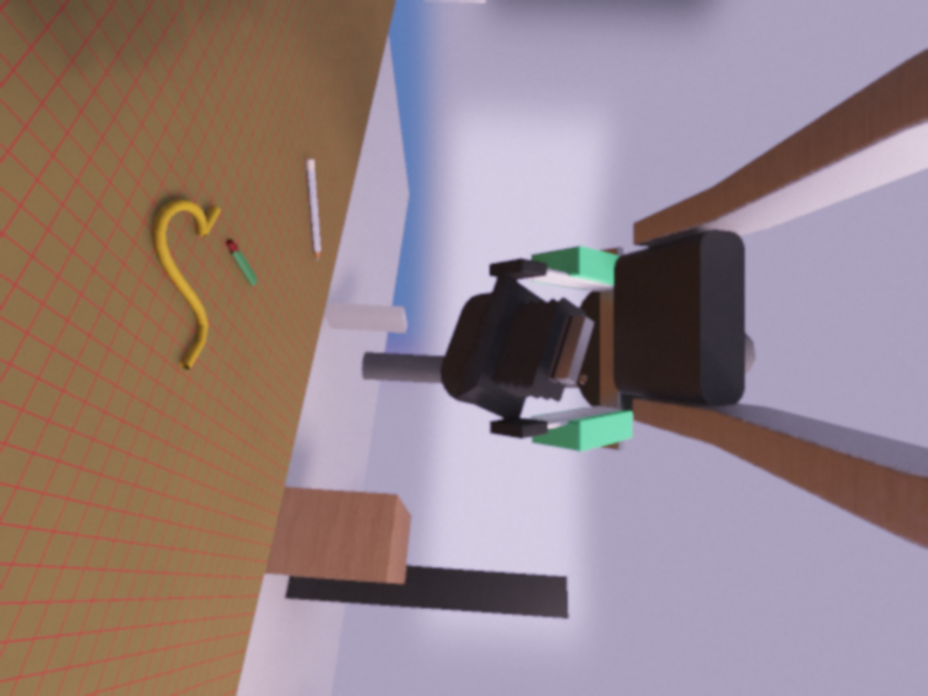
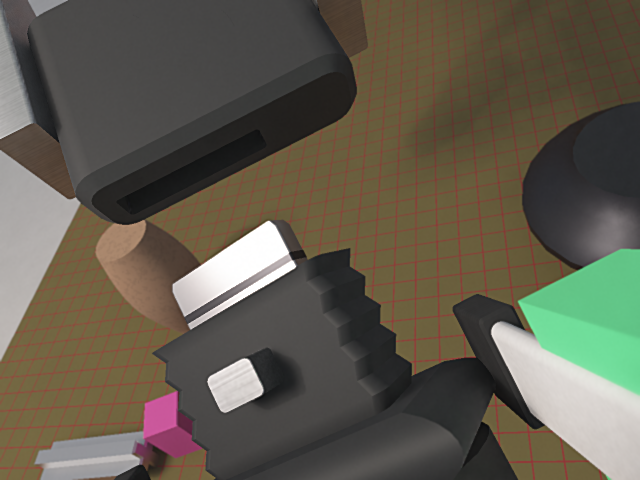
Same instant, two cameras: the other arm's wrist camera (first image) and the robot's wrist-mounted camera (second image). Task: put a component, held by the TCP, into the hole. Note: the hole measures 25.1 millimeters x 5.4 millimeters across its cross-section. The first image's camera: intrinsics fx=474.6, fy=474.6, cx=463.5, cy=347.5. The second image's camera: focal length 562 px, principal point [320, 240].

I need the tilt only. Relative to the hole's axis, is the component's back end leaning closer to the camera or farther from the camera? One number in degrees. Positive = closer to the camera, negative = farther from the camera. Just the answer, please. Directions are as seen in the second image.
-15

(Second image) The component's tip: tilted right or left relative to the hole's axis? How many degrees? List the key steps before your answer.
Tip at [226, 253]
30 mm back along its center line: [304, 411]
If it were straight, that would be at [294, 414]
The difference has a component of 10.9 px right
At about 6.36 px/mm, that's 10.9 / 6.36 = 1.7 mm
Its back end leans asin(1.7 / 30) = 3° that way, so its tip points left
Final answer: left, 3 degrees

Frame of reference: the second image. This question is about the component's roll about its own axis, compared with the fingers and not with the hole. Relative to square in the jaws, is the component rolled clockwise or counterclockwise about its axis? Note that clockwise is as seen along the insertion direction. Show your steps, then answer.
Across its tip, its midline runs from [180, 283] to [277, 220]
Square in the fingers, that would run from [166, 284] to [286, 221]
So it's rolled about 23° counterclockwise
Final answer: counterclockwise

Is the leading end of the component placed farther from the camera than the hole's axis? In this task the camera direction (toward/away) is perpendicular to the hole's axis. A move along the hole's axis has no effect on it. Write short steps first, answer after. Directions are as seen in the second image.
The second image: tip at [226, 253], hole at [193, 173]
The first image: tip at [581, 349], hole at [627, 342]
Let g be the gap along the axis, d the offset away from the second image's camera, and s the offset to the right in the second image
s ≈ -0.1 mm
In the second image it looks 14.8 mm out along the axis: 0.81 g + 0.58 d = 14.8
In the first image it looks 15.5 mm out along the axis: 0.63 g + 0.77 d + 0.12 s = 15.5
Solving: g = 9.3 mm, d = 12.5 mm
Final answer: yes

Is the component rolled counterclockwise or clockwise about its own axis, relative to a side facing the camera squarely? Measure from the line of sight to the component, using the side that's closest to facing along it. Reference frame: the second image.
counterclockwise

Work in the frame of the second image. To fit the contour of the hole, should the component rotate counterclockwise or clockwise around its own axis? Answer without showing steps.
clockwise

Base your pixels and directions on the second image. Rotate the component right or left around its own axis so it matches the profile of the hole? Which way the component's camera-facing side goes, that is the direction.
right
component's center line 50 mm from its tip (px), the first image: [491, 348]
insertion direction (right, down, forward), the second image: [-0.42, -0.81, 0.41]
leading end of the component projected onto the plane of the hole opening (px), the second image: [209, 212]
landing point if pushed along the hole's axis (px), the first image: [596, 349]

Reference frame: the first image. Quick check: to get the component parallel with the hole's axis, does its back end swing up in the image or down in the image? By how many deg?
down, 1 degree

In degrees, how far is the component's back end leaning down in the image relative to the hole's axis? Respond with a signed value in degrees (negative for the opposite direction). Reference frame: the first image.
-1

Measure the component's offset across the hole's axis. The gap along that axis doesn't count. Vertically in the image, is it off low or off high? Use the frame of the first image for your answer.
Low

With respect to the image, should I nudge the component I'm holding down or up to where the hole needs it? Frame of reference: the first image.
up
